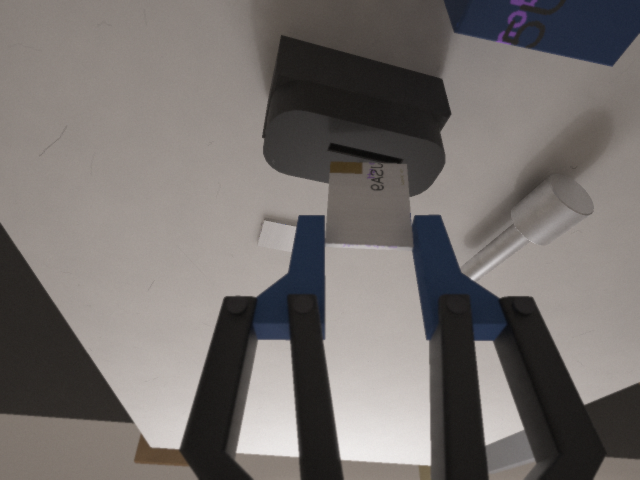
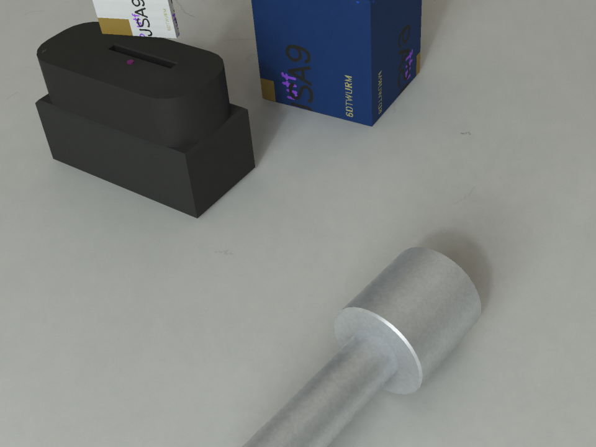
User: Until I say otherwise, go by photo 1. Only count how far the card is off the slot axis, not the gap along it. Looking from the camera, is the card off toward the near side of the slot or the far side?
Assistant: Near side
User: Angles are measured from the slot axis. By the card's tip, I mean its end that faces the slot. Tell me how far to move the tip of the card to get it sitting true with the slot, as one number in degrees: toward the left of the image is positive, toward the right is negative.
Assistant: 2°
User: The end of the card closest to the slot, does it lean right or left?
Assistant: It leans right.
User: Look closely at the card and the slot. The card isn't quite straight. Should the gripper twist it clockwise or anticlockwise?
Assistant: clockwise
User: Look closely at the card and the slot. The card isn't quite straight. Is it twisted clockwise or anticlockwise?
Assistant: anticlockwise
